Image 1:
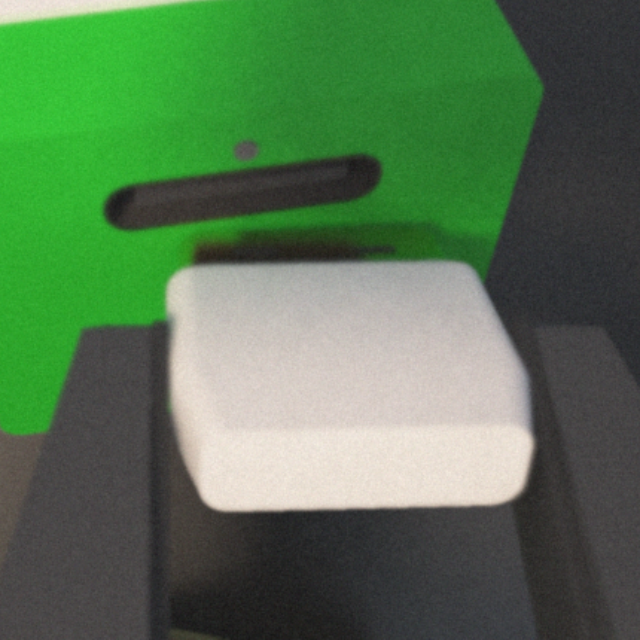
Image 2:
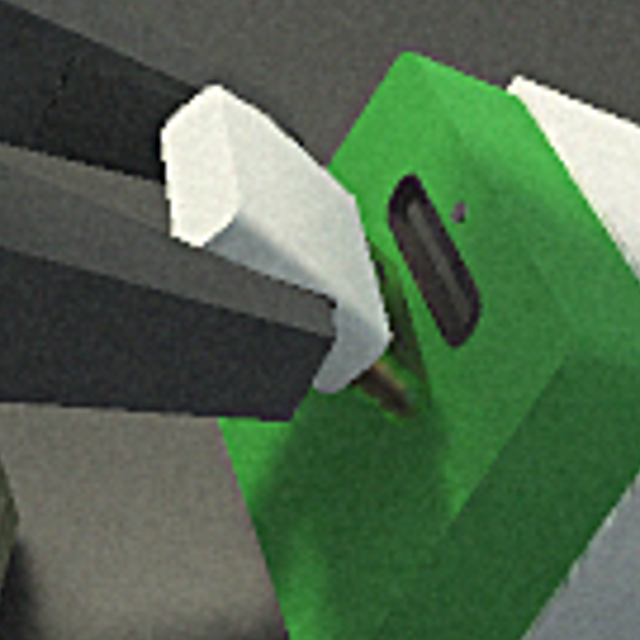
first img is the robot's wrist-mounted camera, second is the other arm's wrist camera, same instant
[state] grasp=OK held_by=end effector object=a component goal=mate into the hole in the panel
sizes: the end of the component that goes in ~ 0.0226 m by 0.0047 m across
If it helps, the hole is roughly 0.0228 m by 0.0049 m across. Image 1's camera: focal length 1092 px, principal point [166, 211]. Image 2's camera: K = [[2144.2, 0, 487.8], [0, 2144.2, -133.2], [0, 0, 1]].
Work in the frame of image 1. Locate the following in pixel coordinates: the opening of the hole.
[244, 192]

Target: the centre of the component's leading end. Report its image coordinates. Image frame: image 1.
[306, 251]

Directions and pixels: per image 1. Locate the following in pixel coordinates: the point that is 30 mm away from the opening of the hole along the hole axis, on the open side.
[335, 526]

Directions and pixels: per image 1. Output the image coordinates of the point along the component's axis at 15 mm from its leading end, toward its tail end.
[335, 357]

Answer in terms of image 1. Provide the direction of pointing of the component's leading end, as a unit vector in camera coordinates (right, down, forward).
[-0.03, -0.51, 0.86]

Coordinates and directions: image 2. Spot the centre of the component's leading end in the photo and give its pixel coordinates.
[395, 341]

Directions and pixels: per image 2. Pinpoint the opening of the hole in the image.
[431, 257]

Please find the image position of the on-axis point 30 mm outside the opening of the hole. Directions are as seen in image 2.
[155, 159]

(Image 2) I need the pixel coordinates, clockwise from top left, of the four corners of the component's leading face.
[358, 285], [395, 255], [437, 402], [396, 435]

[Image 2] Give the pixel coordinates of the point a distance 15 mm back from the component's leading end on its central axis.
[289, 246]

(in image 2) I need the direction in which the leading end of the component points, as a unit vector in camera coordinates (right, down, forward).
[0.61, 0.66, 0.44]

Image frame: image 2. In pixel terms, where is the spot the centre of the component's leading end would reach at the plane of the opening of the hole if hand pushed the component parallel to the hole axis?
[412, 346]

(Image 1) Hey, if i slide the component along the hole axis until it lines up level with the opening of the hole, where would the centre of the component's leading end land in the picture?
[301, 234]

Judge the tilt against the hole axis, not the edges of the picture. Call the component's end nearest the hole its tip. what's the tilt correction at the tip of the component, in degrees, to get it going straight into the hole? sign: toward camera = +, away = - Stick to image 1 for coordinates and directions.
+19°

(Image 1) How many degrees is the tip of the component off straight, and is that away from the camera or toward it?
19°, away from the camera

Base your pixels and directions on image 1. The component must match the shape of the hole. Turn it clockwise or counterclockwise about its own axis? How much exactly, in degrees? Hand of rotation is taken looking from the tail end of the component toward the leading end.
3° counterclockwise

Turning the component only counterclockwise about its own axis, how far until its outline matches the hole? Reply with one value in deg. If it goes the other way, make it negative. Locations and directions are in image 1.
3

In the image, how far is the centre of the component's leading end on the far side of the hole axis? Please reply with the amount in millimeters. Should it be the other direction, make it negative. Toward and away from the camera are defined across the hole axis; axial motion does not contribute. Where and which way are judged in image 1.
8

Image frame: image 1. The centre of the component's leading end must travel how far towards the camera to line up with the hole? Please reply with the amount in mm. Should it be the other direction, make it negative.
8

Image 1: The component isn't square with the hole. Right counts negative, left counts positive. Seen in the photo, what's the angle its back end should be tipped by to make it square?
-2°

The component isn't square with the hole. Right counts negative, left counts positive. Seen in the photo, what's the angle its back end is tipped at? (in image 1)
2°

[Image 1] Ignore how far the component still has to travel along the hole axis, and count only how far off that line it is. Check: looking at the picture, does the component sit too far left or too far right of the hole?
Too far right

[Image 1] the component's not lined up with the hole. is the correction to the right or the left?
to the left
